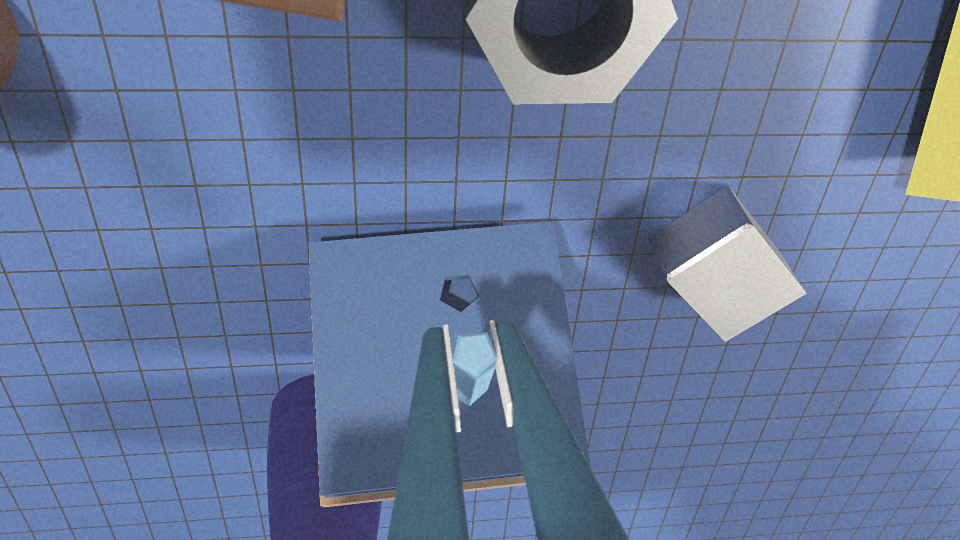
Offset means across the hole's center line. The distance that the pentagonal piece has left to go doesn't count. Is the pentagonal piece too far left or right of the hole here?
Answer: right
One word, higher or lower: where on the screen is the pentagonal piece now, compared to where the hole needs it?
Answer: lower
